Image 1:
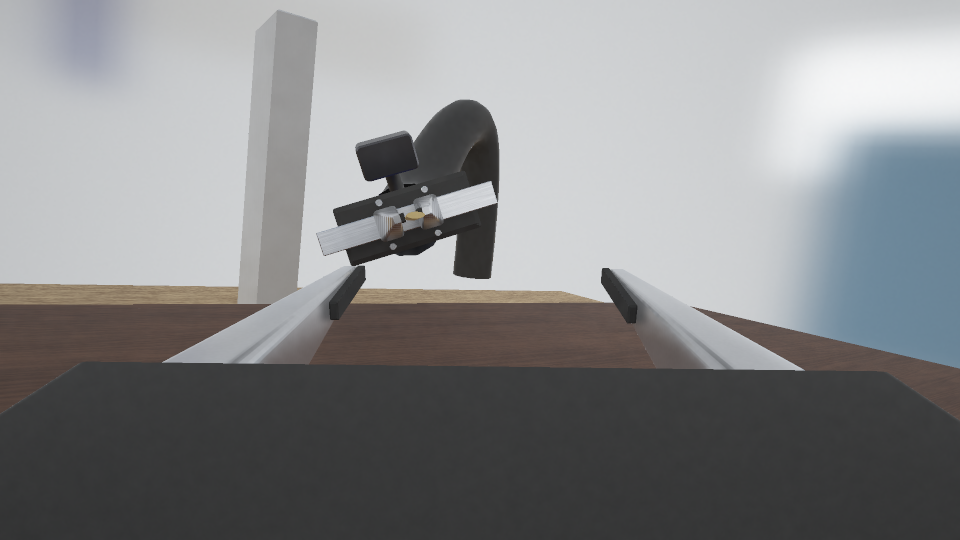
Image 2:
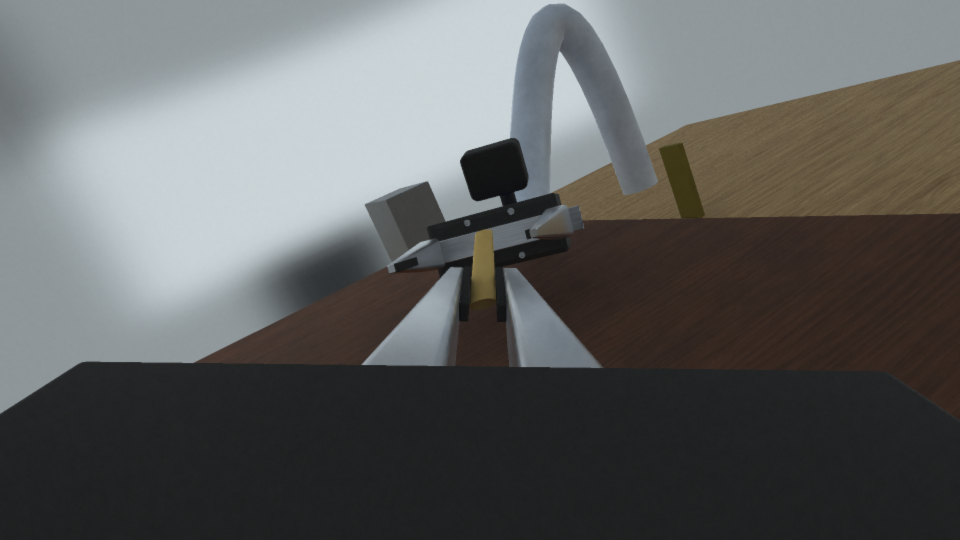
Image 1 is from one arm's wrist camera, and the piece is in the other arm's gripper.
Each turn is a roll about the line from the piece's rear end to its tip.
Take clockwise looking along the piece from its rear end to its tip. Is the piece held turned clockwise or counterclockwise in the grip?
counterclockwise
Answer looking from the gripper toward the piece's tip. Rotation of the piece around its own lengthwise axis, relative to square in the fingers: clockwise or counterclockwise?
counterclockwise
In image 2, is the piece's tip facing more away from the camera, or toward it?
away
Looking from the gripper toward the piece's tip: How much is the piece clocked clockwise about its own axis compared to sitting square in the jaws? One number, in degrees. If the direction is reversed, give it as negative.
-15
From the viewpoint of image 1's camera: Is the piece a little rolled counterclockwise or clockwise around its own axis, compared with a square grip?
clockwise
